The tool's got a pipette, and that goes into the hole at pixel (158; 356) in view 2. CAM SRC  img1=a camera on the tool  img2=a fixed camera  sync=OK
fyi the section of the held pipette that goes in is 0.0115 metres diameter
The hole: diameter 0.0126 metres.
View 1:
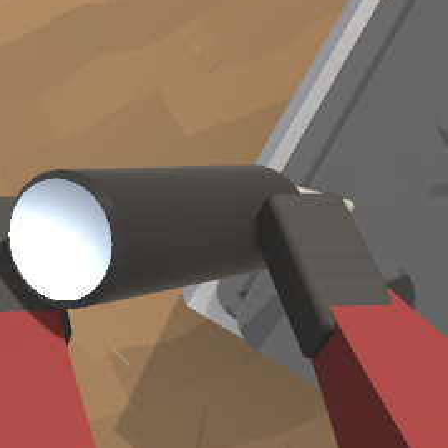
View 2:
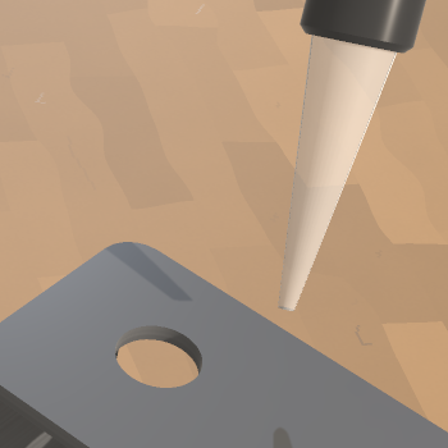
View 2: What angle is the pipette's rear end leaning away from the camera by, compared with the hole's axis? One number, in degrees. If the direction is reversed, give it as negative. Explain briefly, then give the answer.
If it were straight, the pipette would be seen about 50° from end-on
It's seen about 81° from end-on
Its rear end leans 81 - 50 = 31° away from the camera, so its tip points toward the camera
Answer: 31
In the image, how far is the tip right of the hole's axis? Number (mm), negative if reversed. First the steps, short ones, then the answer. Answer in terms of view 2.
Tip at (286, 308), hole at (158, 356)
Gap along the axis ≈ 8.1 mm
Pushed straight in, it lands at (272, 350)
Its miss has a component of 107.1 px right
Scale that way ≈ 7.06 px/mm
Offset = 107.1 / 7.06 = 15.2 mm
Answer: 15.2
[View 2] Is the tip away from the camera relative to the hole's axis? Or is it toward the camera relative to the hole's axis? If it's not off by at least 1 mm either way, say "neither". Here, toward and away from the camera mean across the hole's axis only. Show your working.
View 2: tip at (286, 308), hole at (158, 356)
View 1: tip at (347, 206), hole at (380, 294)
Let g be the gap along the axis, d the offset away from view 2's camera, and s the offset to the right in view 2
s ≈ 15.2 mm
In view 2 it looks 10.7 mm out along the axis: 0.74 g + 0.68 d - 0.03 s = 10.7
In view 1 it looks -10.7 mm out along the axis: 0.26 g - 0.88 d - 0.4 s = -10.7
Solving: g = 8.1 mm, d = 7.6 mm
Answer: away
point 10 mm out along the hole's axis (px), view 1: (395, 303)
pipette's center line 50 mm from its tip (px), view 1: (216, 221)
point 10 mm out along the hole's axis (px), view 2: (172, 303)
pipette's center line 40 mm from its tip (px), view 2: (361, 16)
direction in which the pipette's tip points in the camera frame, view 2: [-0.19, 0.93, 0.31]
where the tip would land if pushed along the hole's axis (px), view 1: (336, 203)
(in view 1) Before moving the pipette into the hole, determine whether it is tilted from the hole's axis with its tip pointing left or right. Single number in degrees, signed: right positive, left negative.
31
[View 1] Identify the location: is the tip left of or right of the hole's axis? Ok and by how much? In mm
left, 6.3 mm
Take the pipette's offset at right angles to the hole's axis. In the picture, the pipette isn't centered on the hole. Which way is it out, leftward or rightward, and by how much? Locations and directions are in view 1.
Leftward, 6.3 mm
